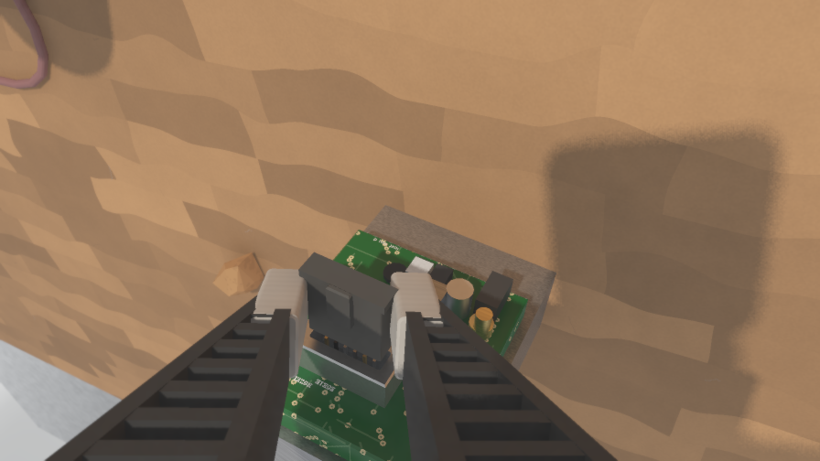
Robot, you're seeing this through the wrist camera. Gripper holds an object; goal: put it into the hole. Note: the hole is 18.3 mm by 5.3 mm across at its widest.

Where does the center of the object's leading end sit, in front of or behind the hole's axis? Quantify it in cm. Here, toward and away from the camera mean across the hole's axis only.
0.0 cm
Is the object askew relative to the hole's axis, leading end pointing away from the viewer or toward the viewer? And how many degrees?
Away, 0.3°
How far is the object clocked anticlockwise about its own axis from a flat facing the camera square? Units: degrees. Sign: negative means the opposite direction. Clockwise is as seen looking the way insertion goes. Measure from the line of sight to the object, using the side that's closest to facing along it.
-33.1
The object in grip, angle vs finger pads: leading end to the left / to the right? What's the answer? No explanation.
Right
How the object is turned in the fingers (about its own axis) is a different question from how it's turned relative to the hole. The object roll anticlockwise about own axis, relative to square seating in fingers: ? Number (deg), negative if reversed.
-30.0
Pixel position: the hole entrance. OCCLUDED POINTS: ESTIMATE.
[349, 344]
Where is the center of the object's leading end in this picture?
[349, 337]
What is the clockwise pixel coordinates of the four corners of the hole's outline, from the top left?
[321, 319], [392, 352], [380, 370], [308, 336]
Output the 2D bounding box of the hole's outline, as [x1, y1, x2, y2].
[308, 319, 392, 370]
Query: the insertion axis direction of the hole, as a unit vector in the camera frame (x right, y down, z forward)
[-0.05, 0.70, 0.72]
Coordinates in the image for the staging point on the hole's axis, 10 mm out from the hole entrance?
[348, 316]
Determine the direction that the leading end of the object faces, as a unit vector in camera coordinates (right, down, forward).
[-0.06, 0.69, 0.72]
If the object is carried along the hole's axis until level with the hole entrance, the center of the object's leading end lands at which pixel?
[350, 344]
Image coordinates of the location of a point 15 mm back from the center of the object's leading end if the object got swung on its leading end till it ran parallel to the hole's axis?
[348, 293]
